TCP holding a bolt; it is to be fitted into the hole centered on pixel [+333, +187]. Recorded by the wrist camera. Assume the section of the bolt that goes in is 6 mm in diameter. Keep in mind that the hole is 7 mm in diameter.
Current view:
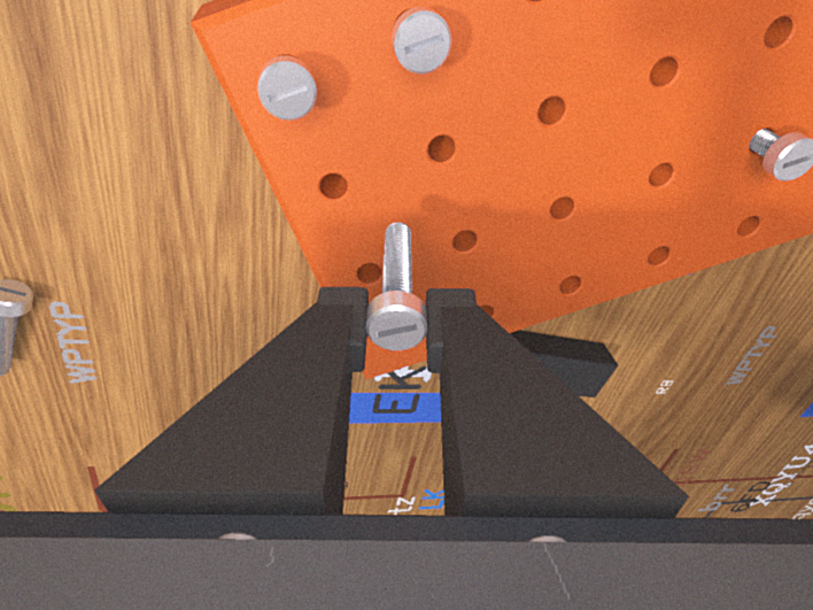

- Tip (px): (398, 232)
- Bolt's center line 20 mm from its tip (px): (397, 287)
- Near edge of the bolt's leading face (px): (396, 221)
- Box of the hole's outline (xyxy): [319, 174, 347, 200]
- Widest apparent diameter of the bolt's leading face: 25 px
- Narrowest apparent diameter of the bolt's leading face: 21 px
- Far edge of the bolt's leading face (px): (400, 243)
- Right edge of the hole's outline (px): (347, 184)
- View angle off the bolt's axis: 33°
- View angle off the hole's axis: 26°
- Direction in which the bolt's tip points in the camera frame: [0.00, -0.66, 0.75]
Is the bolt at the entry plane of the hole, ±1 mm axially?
No
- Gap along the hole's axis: 0.0190 m
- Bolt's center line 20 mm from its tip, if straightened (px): (413, 283)
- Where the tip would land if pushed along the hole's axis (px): (386, 194)
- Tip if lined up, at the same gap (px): (339, 225)
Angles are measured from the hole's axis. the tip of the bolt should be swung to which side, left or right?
left
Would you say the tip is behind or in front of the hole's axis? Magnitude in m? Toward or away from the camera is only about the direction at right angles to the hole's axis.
0.0052 m behind
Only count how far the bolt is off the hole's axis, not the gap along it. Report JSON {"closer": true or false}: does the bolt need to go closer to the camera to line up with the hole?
{"closer": true}
